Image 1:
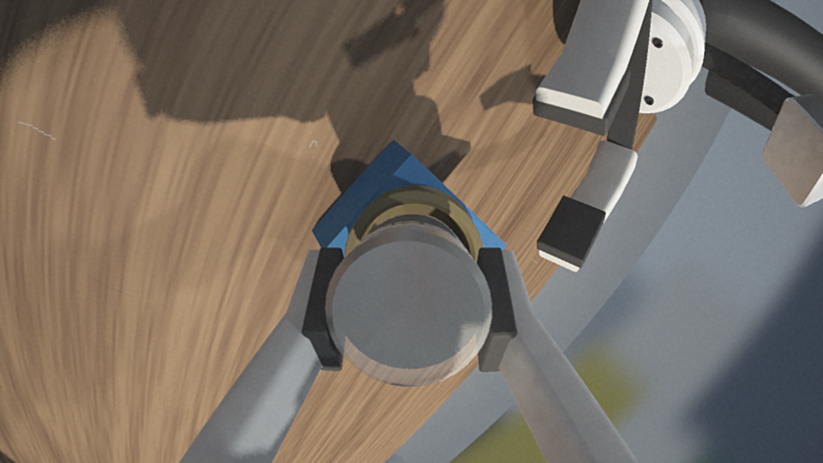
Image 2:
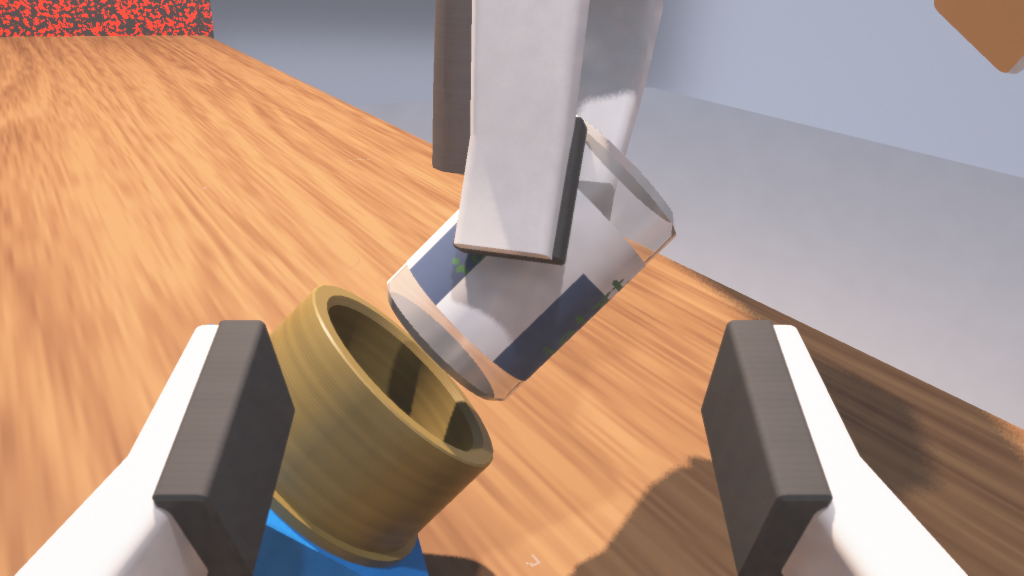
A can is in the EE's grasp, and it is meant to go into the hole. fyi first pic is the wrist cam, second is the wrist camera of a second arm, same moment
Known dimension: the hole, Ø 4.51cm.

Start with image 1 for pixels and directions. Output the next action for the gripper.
It's lined up and straight, so guide it straight in.
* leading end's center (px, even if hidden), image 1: (412, 264)
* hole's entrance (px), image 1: (414, 261)
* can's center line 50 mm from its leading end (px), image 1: (408, 308)
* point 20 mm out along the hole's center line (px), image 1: (413, 273)
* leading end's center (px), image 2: (442, 345)
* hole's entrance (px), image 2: (408, 371)
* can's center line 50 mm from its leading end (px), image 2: (602, 188)
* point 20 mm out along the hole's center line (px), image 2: (470, 310)
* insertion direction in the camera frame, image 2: [-0.71, 0.70, 0.09]
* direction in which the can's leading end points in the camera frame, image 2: [-0.71, 0.70, 0.09]
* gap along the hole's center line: 9.7 mm
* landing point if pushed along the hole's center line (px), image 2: (412, 374)
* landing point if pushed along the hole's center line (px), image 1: (412, 259)
